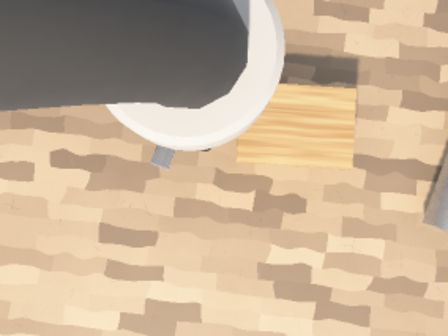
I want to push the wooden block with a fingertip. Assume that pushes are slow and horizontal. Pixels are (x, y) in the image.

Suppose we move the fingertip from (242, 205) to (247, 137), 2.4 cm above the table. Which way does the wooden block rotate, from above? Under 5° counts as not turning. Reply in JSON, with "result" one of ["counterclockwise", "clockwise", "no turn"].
{"result": "clockwise"}
